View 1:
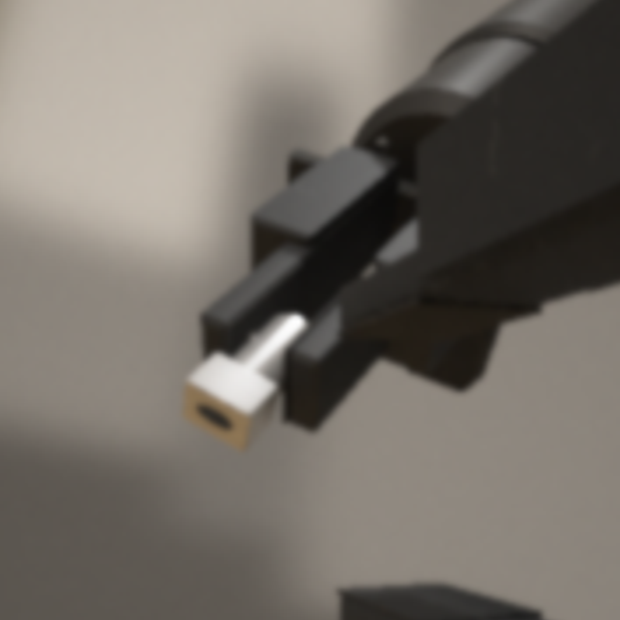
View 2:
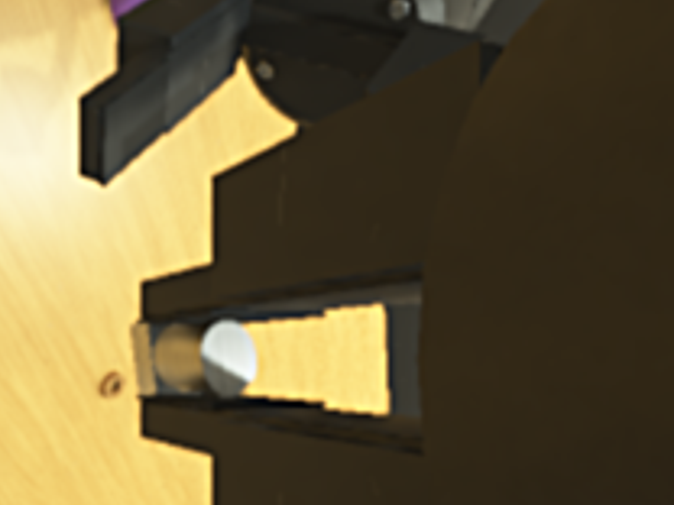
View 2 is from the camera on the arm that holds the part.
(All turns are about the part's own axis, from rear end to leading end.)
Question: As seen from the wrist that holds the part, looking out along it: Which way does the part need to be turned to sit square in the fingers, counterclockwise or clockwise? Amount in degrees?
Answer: Clockwise, 8.6°
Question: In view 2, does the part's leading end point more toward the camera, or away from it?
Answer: Away
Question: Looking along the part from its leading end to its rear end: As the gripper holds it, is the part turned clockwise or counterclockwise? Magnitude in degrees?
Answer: Clockwise, 8.6°
